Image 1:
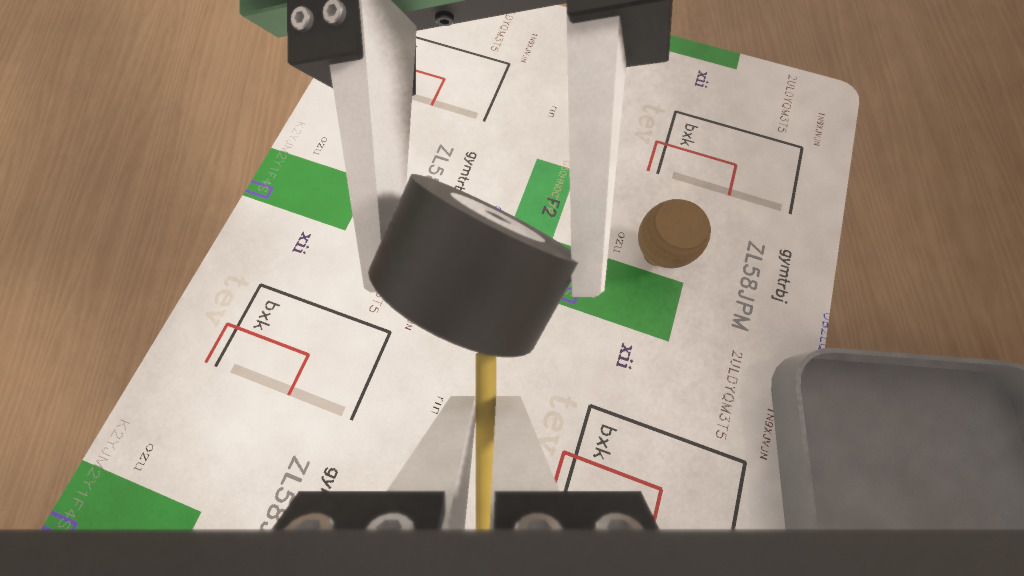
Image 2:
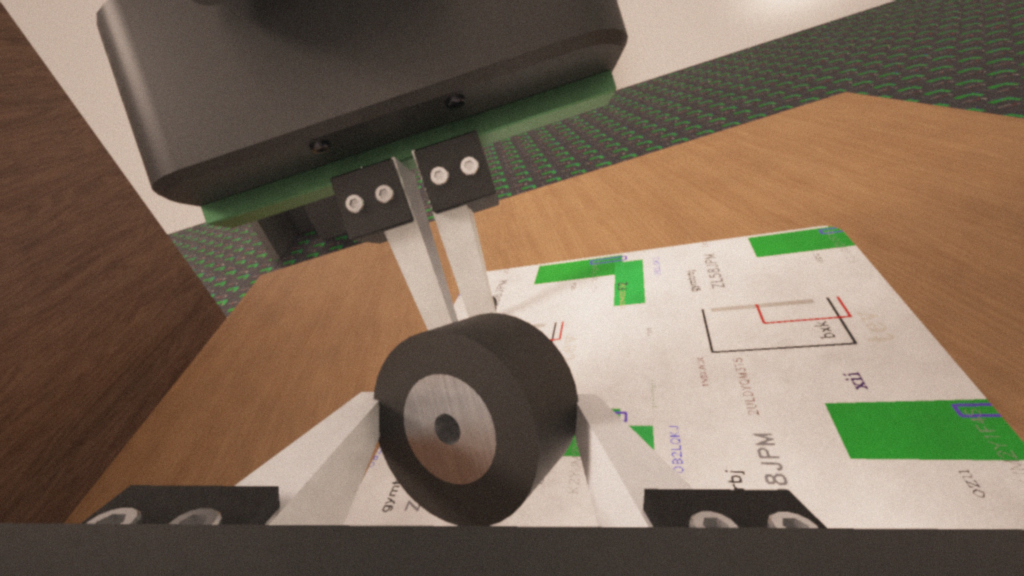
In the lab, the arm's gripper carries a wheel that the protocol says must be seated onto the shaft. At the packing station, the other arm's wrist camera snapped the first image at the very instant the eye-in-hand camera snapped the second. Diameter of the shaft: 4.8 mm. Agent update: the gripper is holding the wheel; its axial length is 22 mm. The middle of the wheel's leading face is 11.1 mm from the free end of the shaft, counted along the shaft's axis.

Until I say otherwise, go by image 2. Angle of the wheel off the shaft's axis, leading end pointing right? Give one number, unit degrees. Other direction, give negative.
29
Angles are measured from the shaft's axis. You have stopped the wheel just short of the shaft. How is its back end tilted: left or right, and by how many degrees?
Left, 29°
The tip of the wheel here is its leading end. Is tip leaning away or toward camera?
away
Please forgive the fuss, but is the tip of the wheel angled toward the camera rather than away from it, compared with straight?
No
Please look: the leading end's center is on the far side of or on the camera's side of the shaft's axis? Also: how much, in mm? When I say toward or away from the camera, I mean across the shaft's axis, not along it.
8 mm to the camera's side
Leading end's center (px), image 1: (453, 307)
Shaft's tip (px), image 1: (485, 354)
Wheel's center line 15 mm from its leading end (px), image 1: (484, 245)
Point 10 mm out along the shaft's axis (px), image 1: (485, 310)
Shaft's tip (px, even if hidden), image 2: (482, 403)
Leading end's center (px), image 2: (501, 393)
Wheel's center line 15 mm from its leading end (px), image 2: (466, 416)
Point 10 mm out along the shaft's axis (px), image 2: (481, 421)
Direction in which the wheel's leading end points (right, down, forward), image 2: [0.48, -0.09, 0.87]
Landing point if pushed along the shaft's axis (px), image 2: (501, 375)
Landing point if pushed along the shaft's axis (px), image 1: (453, 359)
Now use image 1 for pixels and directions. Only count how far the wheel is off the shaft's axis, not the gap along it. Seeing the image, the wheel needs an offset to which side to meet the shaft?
The right
